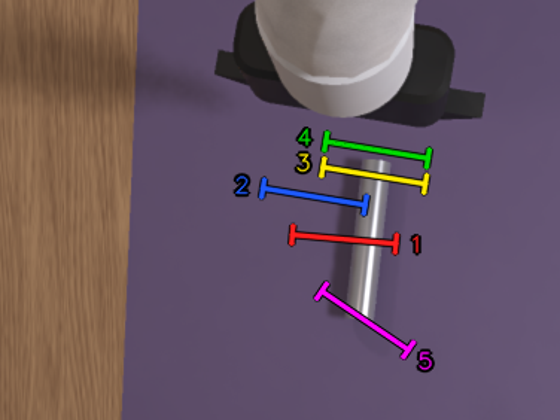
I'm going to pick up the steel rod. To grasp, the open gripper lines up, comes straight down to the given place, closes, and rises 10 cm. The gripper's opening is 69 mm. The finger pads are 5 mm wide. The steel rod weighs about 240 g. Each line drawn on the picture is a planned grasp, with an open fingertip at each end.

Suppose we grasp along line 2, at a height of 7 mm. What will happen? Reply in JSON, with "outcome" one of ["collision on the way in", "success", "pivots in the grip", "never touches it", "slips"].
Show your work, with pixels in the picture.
Open fingertips: (263, 188) and (365, 205)
Way in: a finger hits the steel rod at (371, 206).
Answer: {"outcome": "collision on the way in"}
